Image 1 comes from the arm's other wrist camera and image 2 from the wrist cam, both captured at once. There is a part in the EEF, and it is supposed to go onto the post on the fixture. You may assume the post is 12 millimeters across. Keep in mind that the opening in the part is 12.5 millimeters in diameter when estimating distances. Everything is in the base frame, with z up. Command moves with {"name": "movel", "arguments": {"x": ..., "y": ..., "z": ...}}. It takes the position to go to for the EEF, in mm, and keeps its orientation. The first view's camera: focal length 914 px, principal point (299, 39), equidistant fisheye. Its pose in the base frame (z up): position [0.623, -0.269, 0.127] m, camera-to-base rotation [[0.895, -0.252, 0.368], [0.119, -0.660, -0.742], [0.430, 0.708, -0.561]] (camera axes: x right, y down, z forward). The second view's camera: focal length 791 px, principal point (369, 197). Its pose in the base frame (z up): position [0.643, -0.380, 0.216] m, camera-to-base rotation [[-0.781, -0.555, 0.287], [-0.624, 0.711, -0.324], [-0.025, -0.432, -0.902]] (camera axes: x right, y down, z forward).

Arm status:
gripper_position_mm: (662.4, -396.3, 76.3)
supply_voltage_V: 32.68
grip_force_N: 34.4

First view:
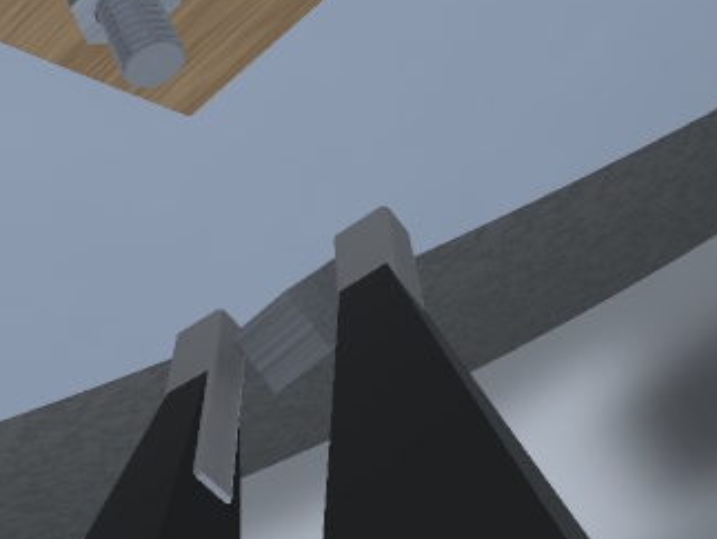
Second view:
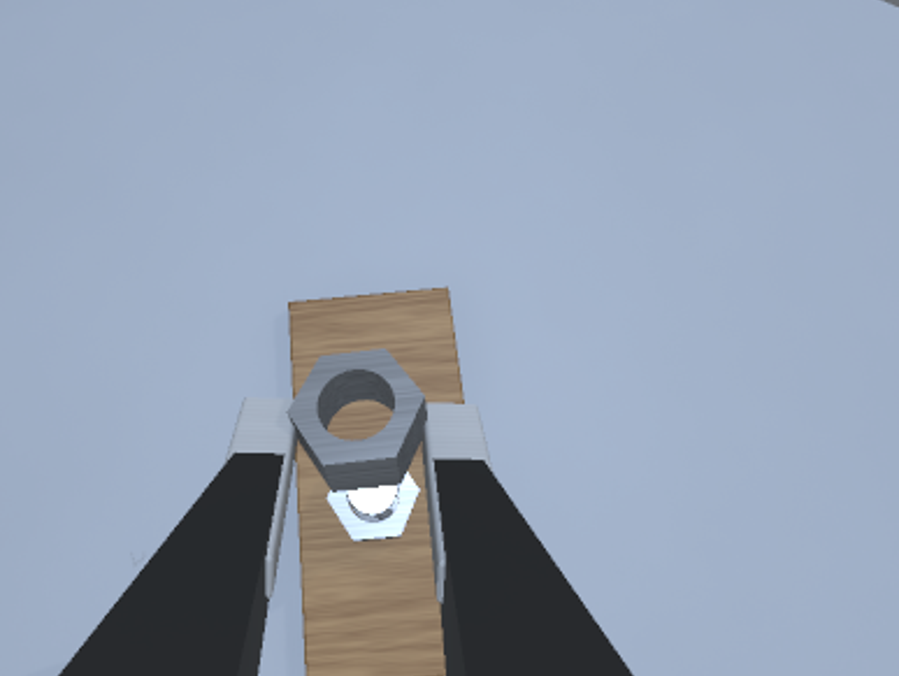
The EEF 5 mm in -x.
{"name": "movel", "arguments": {"x": 657.4, "y": -396.3, "z": 76.3}}
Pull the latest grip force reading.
34.4 N
